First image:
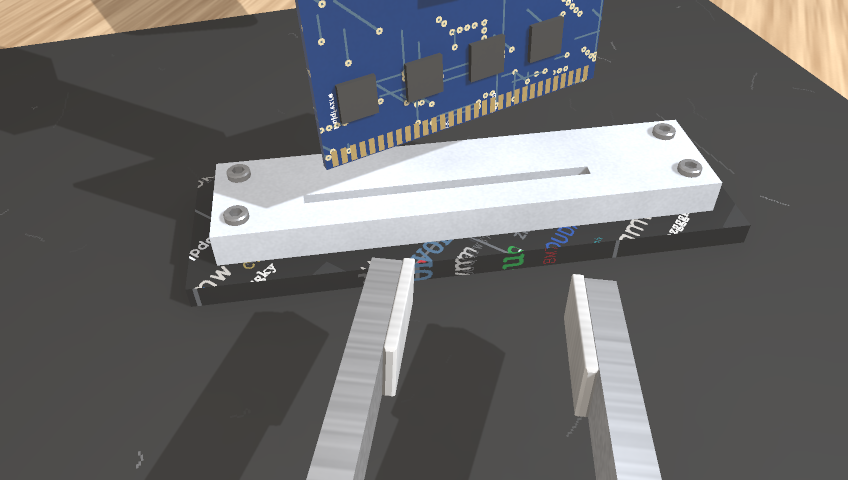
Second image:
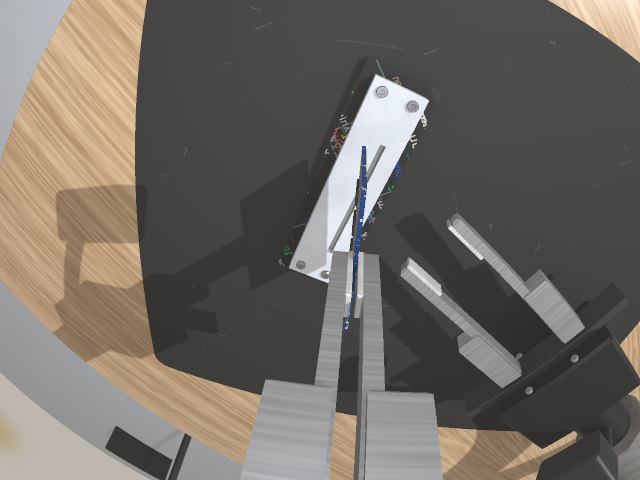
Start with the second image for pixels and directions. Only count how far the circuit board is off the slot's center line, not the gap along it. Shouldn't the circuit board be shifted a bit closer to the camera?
No

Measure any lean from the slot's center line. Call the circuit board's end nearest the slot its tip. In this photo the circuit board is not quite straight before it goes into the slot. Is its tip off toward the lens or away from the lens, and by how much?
Toward the lens, 2°

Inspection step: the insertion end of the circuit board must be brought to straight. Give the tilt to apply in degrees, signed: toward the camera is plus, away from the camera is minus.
-2°

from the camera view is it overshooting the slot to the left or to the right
to the right

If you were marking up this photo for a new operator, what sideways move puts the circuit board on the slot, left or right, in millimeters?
Left, 1.6 mm

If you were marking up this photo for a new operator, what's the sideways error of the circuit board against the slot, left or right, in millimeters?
Right, 1.6 mm

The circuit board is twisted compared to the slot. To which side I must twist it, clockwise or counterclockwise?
Clockwise

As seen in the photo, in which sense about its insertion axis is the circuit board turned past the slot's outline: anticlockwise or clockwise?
anticlockwise

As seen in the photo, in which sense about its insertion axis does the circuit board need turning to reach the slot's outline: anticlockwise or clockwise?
clockwise
